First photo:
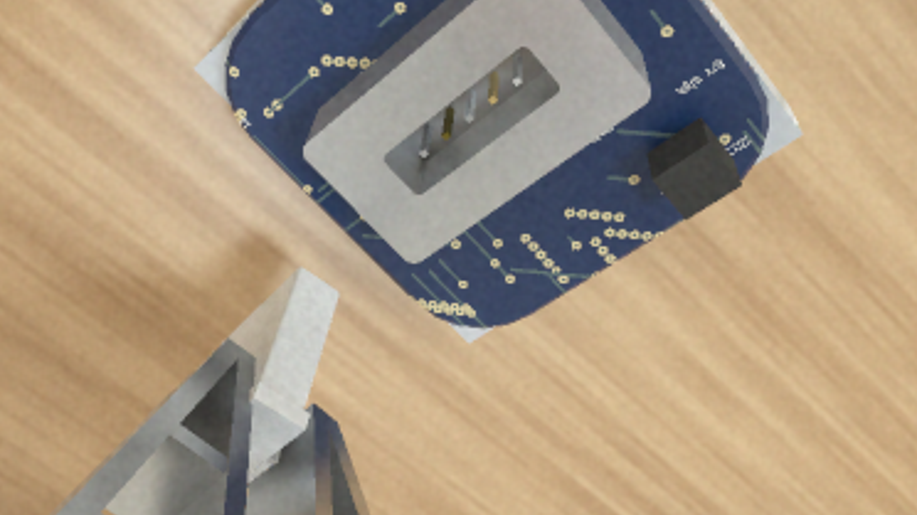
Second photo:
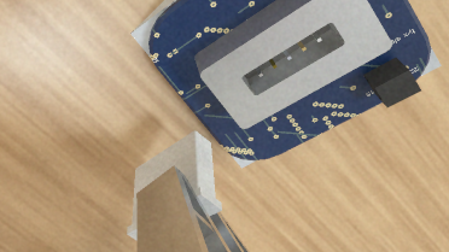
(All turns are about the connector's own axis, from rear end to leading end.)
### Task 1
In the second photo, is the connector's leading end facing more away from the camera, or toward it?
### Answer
away

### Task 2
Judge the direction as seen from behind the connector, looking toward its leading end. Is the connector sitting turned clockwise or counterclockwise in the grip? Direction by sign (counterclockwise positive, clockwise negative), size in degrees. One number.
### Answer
7

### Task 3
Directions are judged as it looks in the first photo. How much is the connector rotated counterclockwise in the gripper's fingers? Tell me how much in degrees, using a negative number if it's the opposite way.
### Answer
7
